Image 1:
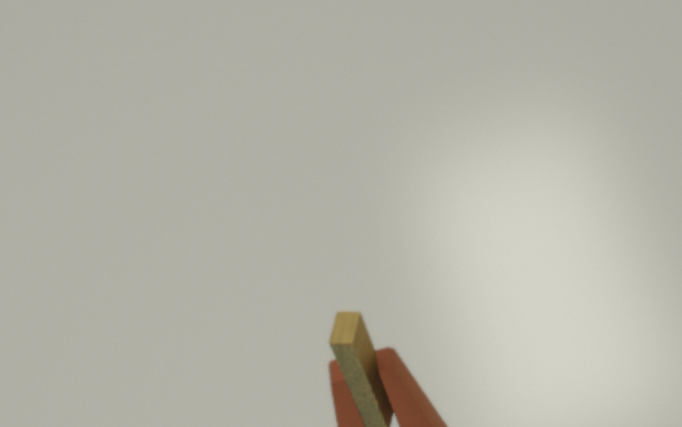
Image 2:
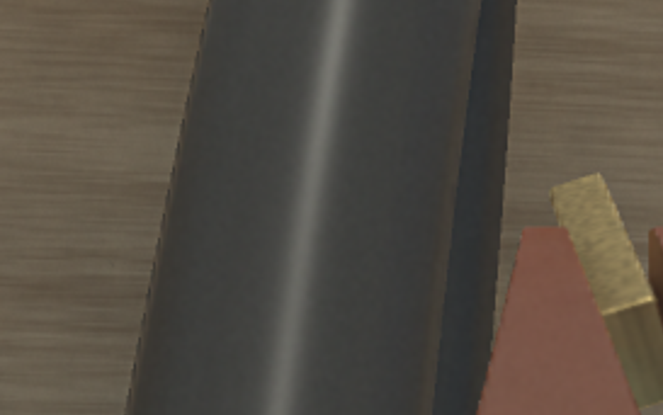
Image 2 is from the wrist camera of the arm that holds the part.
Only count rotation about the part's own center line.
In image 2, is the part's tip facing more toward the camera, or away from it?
Away

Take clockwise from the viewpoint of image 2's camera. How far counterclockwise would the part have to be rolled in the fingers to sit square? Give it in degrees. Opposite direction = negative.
-18

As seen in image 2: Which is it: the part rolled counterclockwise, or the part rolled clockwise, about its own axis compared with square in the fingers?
Counterclockwise

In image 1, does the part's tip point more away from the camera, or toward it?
Toward
